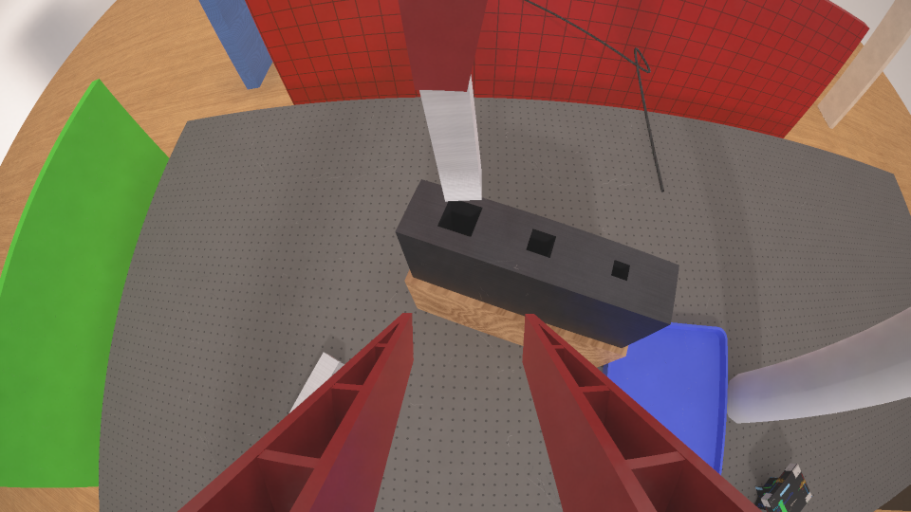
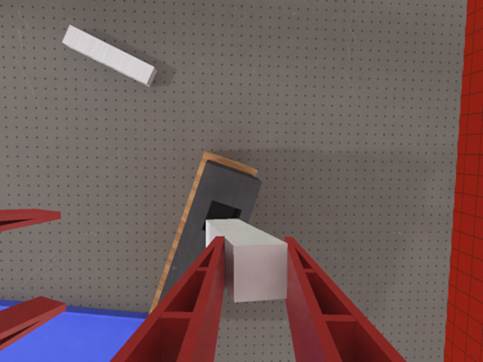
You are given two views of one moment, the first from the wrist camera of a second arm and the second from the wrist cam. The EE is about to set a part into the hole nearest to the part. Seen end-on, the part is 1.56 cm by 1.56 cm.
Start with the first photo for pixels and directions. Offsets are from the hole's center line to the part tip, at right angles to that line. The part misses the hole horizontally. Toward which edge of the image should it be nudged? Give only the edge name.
left
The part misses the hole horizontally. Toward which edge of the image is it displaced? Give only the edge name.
right
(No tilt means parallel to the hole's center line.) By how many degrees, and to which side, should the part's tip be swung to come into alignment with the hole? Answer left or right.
5 degrees, left
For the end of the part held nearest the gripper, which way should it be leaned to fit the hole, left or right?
right
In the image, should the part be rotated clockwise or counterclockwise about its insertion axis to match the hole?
clockwise
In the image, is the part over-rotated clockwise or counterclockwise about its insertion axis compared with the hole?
counterclockwise
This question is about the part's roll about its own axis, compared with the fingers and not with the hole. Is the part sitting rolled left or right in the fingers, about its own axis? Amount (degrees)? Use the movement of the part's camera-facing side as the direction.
1° right
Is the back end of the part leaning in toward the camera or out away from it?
away
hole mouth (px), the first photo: [460, 216]
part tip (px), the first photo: [463, 186]
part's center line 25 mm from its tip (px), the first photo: [457, 145]
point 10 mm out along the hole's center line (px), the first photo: [459, 206]
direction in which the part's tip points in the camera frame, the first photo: [0.12, 0.50, 0.86]
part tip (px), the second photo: [222, 235]
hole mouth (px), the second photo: [221, 219]
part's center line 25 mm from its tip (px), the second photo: [230, 243]
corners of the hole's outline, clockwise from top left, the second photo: [212, 200], [242, 210], [231, 239], [201, 229]
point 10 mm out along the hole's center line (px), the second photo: [222, 223]
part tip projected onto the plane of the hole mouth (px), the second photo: [220, 223]
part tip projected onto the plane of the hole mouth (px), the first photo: [464, 217]
